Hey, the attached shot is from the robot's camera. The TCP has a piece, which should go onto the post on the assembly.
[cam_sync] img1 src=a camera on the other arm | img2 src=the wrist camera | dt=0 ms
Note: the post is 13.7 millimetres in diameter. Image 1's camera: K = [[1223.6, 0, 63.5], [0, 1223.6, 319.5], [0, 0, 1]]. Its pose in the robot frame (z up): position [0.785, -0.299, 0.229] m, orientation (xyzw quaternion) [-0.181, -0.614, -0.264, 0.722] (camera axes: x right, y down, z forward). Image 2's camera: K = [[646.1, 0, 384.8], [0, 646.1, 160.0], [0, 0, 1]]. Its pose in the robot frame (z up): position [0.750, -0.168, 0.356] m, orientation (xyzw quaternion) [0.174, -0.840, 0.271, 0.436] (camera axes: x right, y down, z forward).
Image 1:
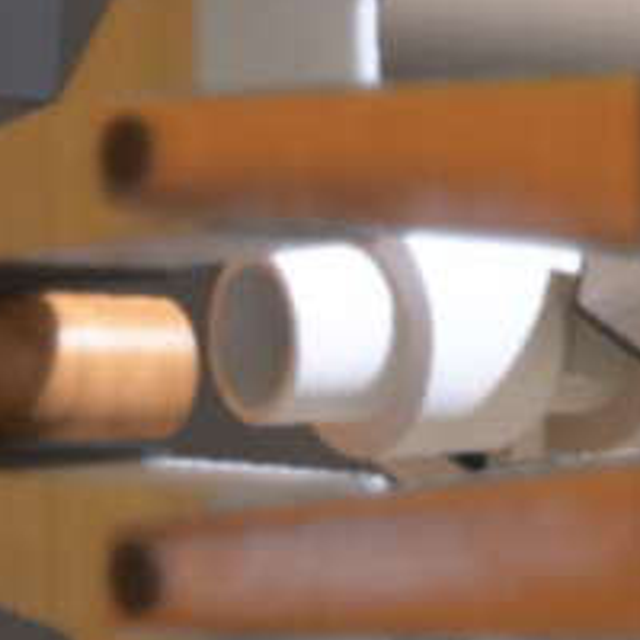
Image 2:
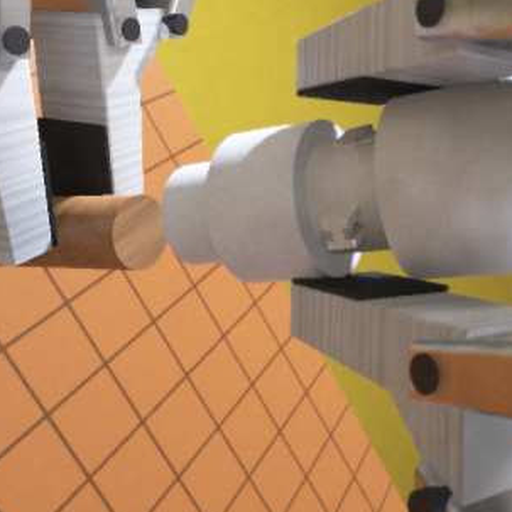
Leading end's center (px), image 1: [250, 336]
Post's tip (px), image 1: [158, 368]
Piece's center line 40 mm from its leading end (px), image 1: [557, 330]
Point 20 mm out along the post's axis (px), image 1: [319, 369]
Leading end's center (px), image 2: [194, 215]
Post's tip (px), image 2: [141, 232]
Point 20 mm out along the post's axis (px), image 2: [233, 232]
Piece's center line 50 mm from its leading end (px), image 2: [462, 180]
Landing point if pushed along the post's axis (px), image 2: [151, 215]
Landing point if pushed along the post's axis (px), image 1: [169, 334]

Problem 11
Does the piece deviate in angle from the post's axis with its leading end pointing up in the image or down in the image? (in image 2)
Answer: Down

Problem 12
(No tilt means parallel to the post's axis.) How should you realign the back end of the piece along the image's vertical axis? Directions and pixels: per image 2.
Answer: Tilt it down

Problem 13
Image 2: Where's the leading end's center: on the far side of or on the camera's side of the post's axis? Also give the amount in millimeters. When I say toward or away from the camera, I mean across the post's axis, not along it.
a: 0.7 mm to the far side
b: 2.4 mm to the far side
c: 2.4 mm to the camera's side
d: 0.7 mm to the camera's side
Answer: b

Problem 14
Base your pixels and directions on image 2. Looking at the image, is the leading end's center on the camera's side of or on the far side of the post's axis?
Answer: Far side

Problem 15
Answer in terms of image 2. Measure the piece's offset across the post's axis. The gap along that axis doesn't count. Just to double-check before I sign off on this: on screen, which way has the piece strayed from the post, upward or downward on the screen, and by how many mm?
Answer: Upward, 3.1 mm

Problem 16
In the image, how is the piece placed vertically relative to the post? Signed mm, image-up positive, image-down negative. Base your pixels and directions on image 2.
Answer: +3.1 mm

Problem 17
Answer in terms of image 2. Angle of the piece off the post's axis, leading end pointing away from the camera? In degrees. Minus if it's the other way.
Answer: 0

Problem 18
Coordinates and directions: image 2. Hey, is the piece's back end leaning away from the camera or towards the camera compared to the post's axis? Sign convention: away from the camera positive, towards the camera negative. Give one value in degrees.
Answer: 0
